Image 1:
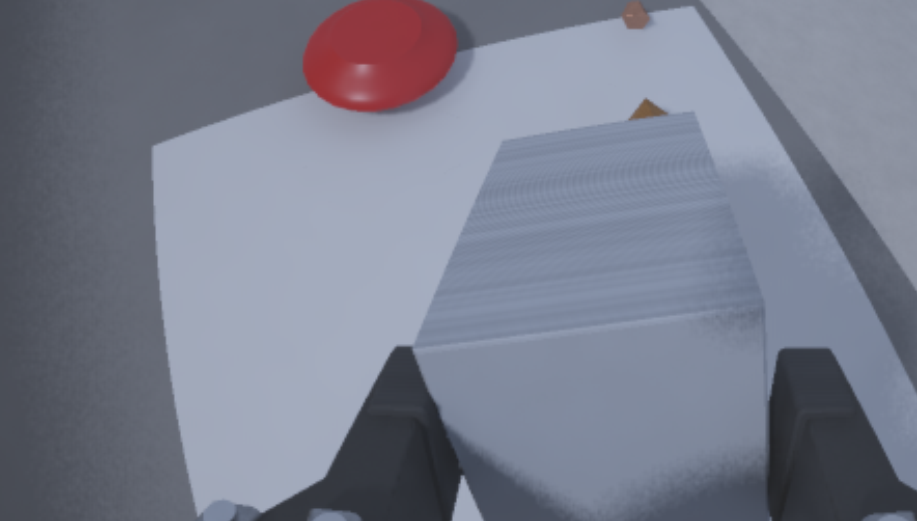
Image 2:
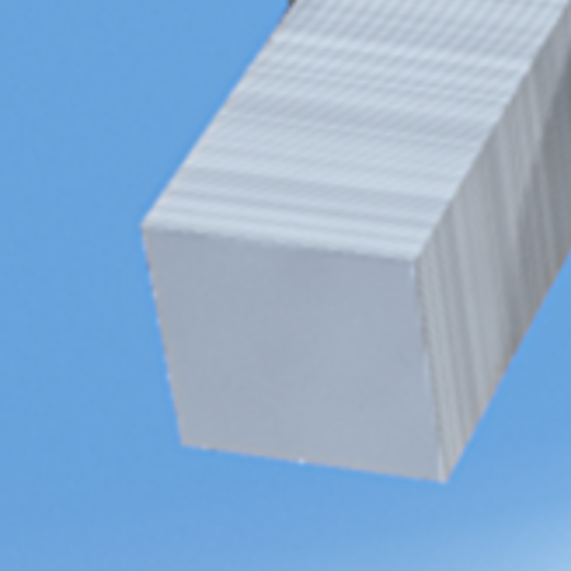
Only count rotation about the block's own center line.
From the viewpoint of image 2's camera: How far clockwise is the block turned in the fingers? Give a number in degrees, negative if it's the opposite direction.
9
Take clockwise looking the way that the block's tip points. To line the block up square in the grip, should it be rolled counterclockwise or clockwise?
Clockwise
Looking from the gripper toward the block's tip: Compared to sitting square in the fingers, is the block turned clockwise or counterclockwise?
Counterclockwise
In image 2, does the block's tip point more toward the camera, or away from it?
Toward
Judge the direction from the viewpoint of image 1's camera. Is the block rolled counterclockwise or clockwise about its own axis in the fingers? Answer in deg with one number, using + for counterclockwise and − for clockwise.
9
